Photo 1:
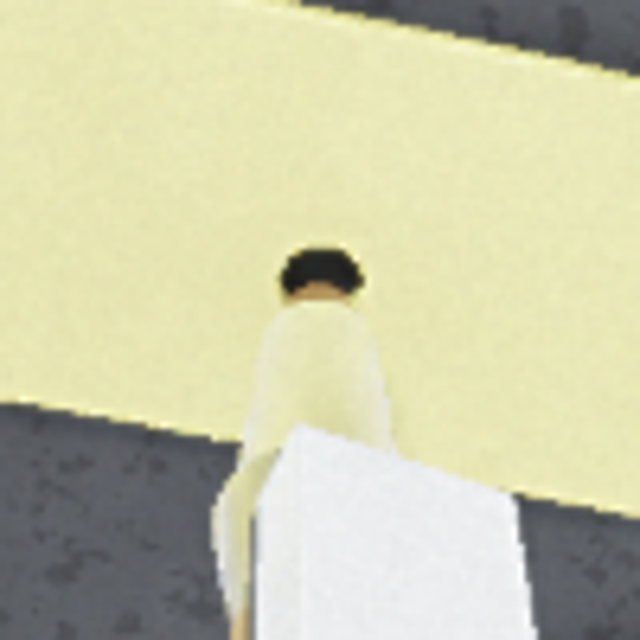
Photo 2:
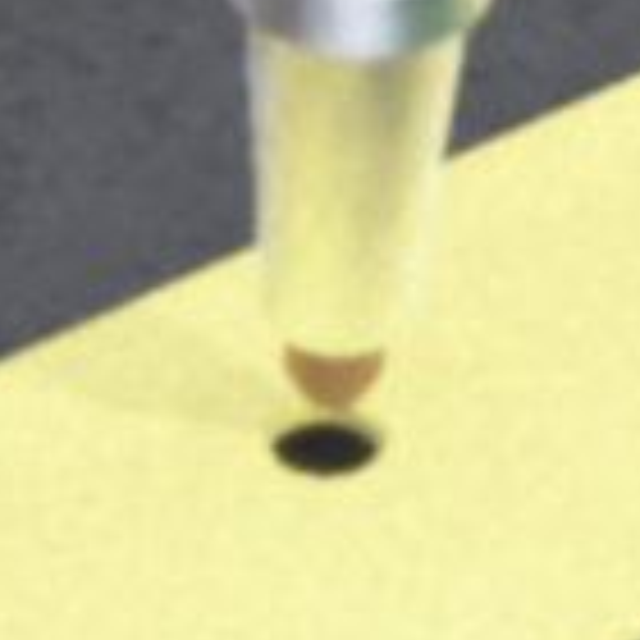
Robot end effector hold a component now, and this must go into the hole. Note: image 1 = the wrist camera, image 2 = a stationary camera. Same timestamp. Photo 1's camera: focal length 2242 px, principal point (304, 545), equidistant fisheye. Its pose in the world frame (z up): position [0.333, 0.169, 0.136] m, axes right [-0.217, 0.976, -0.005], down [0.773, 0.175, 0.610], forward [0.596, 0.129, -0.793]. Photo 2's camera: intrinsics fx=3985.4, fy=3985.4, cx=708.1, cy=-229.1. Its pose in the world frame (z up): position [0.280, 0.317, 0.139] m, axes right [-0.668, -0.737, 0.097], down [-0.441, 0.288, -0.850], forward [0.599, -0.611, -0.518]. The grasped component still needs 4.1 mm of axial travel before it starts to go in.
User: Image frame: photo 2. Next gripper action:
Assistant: It's lined up and straight, so guide it straight in.
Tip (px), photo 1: (317, 307)
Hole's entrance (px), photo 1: (321, 284)
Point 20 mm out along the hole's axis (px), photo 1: (321, 412)
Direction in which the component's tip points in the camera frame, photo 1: [0.00, -0.61, 0.79]
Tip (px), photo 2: (332, 385)
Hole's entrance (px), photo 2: (324, 436)
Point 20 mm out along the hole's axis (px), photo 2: (339, 189)
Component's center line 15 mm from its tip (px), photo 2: (344, 200)
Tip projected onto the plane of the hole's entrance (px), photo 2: (329, 434)
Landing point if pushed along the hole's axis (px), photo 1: (317, 282)
